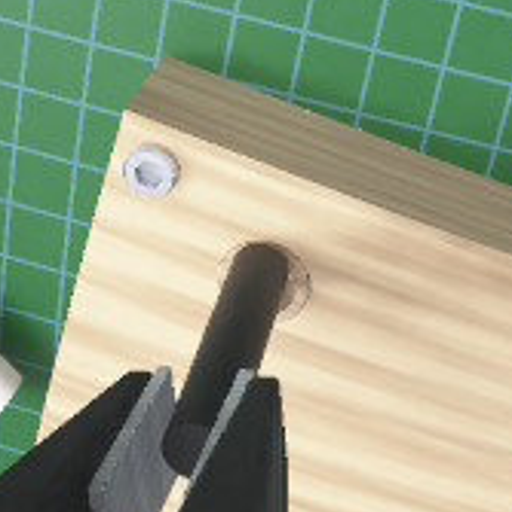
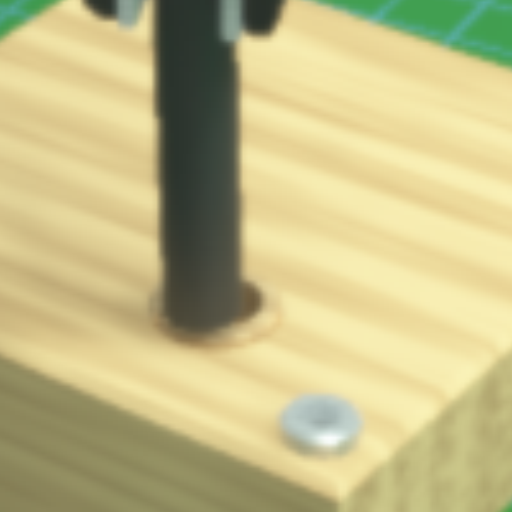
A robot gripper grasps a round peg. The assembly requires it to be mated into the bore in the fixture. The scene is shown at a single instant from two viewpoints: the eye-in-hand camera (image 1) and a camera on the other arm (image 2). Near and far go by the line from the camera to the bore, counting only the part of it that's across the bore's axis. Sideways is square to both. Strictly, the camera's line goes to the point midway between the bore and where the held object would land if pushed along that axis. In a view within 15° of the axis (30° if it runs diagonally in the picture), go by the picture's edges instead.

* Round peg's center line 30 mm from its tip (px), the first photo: (211, 409)
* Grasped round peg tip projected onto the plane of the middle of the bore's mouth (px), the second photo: (202, 320)
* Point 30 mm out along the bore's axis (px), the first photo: (208, 433)
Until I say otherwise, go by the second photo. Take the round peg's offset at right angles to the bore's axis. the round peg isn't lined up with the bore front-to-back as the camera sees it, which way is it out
forward, toward the camera
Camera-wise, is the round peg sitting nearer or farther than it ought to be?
nearer
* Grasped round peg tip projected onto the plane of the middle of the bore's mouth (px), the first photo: (262, 263)
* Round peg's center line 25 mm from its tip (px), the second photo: (195, 56)
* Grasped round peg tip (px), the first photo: (260, 268)
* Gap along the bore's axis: 1 mm
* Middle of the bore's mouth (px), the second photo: (215, 299)
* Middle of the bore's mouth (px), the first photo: (262, 286)
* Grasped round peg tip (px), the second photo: (203, 306)
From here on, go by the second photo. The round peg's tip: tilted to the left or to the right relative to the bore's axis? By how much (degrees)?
Right, 2 degrees
